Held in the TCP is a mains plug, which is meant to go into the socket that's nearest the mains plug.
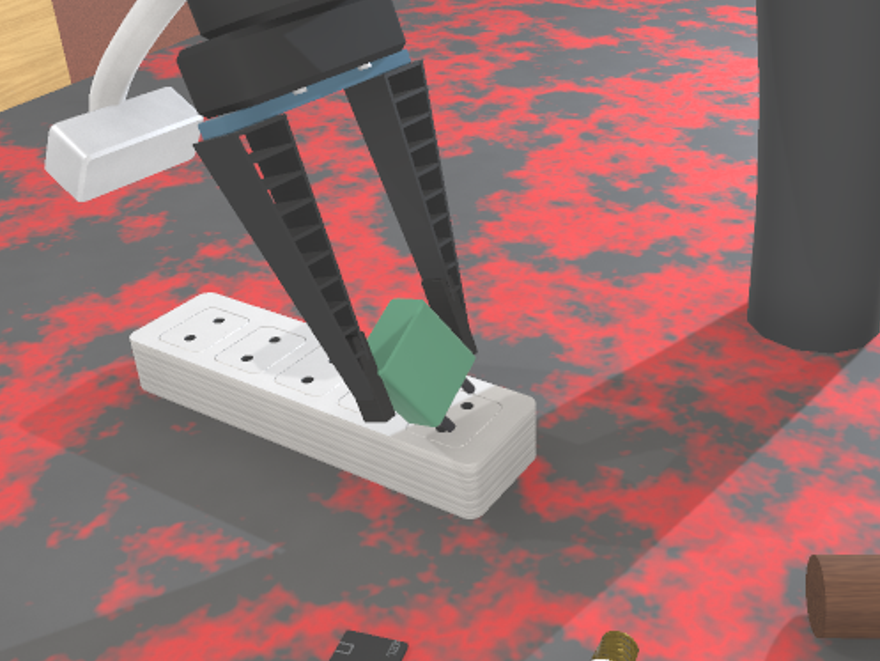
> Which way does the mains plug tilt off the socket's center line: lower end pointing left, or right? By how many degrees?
30.5° right

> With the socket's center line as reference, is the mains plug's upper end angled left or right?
left

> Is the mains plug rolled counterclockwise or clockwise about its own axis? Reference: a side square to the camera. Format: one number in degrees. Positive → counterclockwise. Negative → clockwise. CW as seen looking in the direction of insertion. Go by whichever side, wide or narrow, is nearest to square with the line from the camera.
25.3

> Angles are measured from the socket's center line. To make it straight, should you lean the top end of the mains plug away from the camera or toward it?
away

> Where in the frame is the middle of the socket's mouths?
x=455, y=417

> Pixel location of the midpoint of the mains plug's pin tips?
x=461, y=409

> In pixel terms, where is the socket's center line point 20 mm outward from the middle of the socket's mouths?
x=452, y=378

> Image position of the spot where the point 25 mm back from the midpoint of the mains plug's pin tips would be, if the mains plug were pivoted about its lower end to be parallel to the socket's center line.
x=459, y=359

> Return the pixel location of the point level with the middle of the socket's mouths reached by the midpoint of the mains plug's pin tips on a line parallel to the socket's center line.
x=462, y=420
